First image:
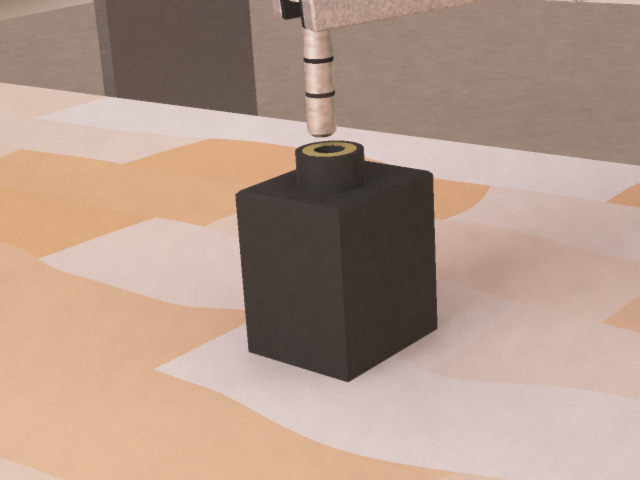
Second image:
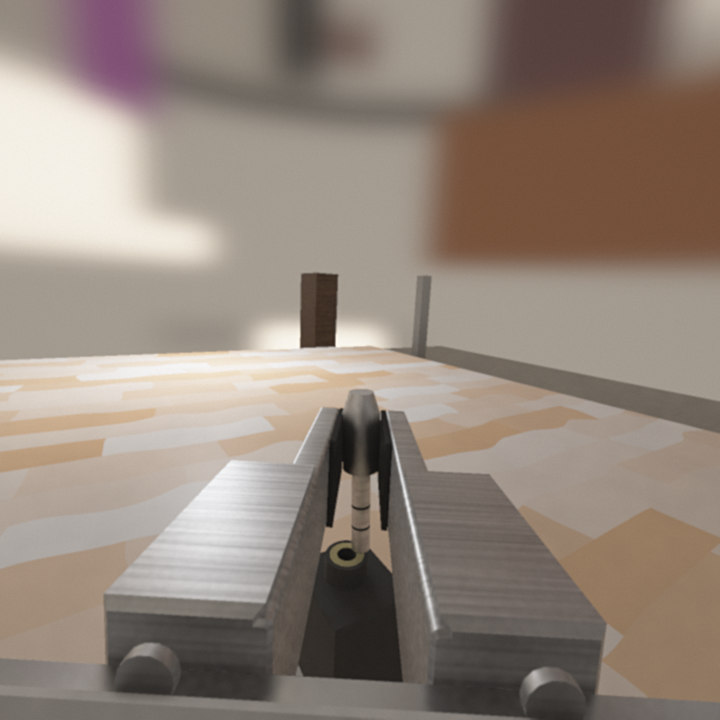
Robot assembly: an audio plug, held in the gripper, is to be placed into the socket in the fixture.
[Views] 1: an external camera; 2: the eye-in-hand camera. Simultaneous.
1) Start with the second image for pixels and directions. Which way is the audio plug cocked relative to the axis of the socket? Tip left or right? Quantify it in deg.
right, 2 degrees
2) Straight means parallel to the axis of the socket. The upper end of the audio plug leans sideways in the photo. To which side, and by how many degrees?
Left, 2°
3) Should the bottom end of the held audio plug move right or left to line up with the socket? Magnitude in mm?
left, 4.7 mm
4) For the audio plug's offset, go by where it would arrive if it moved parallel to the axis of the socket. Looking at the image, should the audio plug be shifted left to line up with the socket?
Yes
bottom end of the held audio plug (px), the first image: (322, 134)
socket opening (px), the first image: (329, 149)
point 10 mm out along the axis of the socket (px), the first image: (326, 103)
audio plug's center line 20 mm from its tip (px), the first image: (317, 44)
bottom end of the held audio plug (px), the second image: (360, 549)
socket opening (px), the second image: (346, 554)
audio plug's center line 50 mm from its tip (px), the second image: (361, 408)
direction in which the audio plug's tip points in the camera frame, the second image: [0.00, 0.99, 0.17]
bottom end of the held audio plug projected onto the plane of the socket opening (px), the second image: (360, 555)
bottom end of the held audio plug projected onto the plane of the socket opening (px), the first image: (322, 144)
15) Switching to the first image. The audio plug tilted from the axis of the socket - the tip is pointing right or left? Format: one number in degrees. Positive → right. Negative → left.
-1
